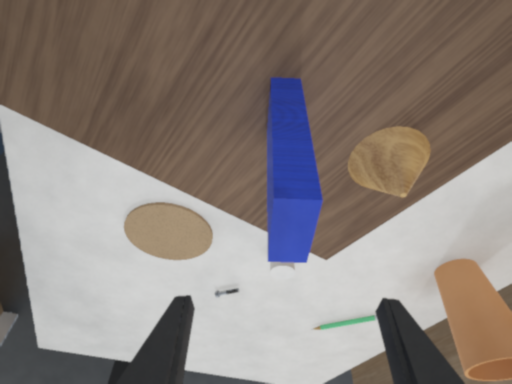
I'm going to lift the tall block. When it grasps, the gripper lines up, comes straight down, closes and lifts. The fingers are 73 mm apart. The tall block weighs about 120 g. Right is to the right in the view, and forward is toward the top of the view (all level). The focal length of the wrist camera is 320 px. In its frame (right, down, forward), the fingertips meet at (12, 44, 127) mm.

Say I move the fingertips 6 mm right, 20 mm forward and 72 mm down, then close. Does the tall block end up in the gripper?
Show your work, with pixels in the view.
Open fingertips: (221, 150) and (364, 151)
Their height above the table: 88 mm
Way in: clear.
The fingers overlap it by 34 mm from their tips.
Width at the pads: 21 mm
Once gripped, the pads press on it head-on.
Weight: about 120 g
Center of mass: (286, 157), 24 mm horizontally from the middle of where it's gripped
The pads can hold that.
Answer: Yes

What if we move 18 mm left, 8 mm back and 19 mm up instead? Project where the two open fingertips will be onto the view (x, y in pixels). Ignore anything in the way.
(138, 359) and (335, 363)

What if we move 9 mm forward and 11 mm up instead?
(184, 317) and (393, 321)
